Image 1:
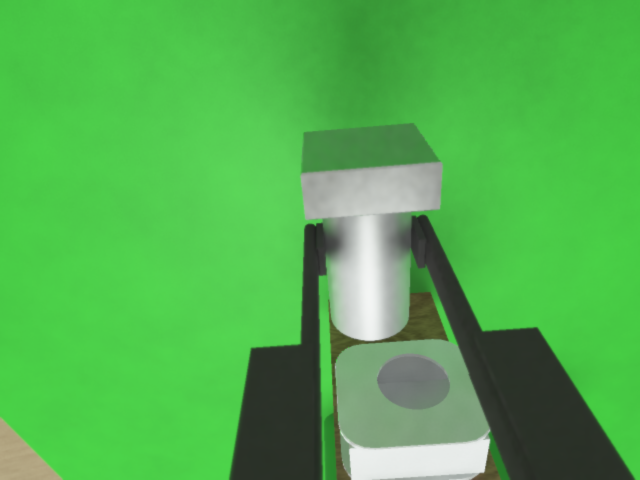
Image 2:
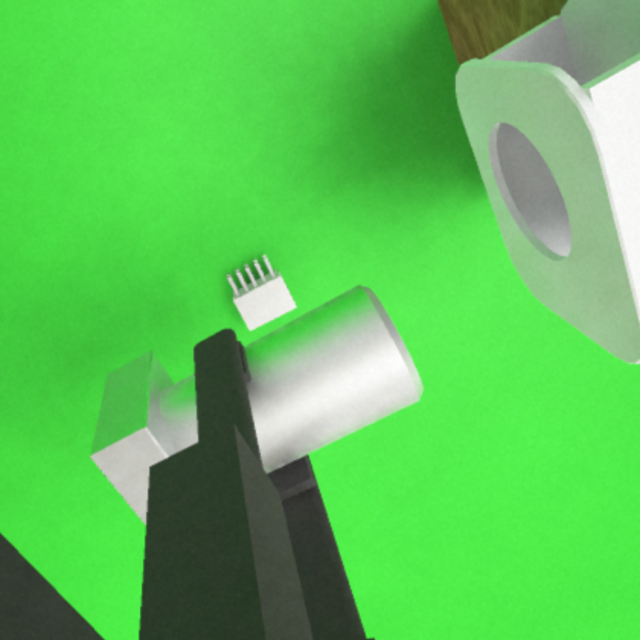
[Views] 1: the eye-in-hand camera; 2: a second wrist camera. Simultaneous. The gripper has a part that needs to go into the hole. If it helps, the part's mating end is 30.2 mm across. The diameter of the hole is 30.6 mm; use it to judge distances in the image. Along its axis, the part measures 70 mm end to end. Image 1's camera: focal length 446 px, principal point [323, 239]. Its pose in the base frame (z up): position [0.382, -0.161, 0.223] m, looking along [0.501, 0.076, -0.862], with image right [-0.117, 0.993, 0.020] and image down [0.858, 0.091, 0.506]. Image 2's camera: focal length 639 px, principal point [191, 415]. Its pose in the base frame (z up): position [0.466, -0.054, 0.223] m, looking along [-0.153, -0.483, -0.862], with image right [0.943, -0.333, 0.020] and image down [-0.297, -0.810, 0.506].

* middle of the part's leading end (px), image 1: [369, 316]
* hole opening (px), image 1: [413, 379]
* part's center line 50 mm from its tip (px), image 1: [366, 201]
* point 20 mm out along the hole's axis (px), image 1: [414, 345]
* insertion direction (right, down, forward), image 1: [0.08, 0.86, 0.51]
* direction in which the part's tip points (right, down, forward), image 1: [0.08, 0.86, 0.51]
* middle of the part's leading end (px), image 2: [395, 338]
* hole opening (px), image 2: [527, 193]
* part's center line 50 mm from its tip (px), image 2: [208, 434]
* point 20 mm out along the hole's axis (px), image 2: [433, 244]
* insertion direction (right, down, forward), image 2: [0.86, -0.45, -0.24]
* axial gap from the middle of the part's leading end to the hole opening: 34.7 mm
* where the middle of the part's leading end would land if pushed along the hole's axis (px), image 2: [545, 262]
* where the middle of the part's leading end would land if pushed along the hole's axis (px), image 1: [371, 378]
